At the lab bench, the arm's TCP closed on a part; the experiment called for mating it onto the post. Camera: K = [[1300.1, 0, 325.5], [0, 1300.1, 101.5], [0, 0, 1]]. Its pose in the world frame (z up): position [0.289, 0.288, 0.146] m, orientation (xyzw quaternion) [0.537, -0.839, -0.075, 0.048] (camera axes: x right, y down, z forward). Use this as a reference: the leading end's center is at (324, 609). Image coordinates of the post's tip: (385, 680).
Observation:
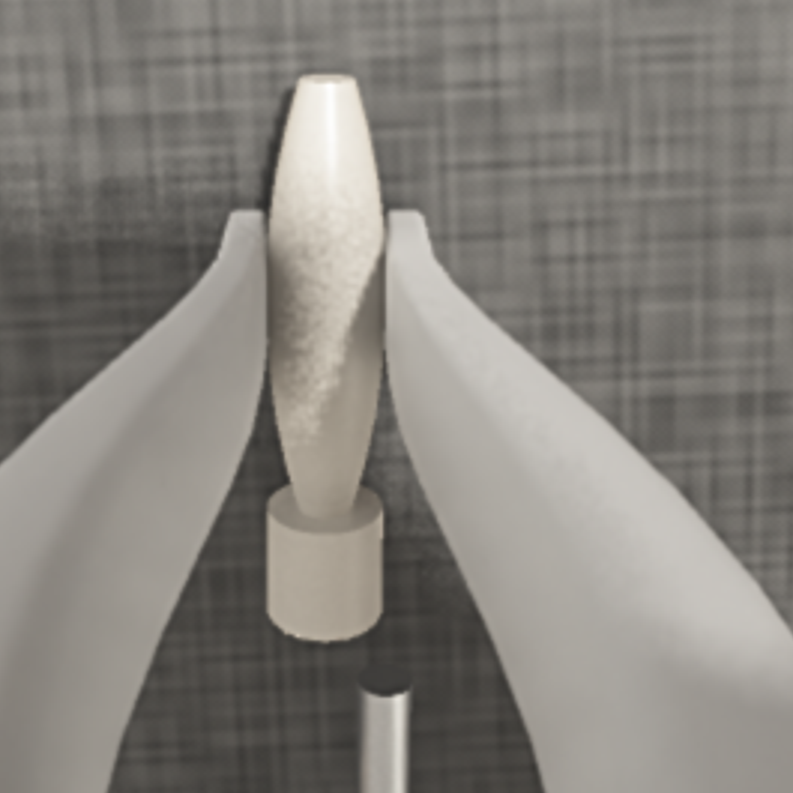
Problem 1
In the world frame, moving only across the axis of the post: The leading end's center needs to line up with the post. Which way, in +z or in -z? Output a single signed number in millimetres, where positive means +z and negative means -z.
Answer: 0.0
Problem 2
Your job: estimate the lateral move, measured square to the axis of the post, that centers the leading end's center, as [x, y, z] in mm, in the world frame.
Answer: [-3.0, -6.4, 0.0]
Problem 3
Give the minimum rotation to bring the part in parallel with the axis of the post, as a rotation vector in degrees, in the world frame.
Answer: [0, 0, 0]
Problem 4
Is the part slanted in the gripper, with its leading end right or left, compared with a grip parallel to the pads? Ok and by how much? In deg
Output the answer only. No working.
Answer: 0°
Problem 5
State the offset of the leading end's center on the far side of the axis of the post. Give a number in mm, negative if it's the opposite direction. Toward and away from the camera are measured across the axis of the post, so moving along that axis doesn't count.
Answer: -0.2
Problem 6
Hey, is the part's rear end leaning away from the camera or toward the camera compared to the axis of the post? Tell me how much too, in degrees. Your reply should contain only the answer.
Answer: 0°
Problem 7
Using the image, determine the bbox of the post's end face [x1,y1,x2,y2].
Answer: [358, 663, 412, 697]
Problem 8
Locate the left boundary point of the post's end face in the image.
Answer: (358, 679)
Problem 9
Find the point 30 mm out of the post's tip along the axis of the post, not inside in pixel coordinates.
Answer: (387, 437)
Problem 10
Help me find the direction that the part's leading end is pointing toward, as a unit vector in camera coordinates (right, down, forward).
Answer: [0.00, 0.98, 0.18]
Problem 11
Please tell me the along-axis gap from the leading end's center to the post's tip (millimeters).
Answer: 8.9 mm
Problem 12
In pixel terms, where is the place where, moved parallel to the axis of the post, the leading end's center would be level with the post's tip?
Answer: (324, 680)
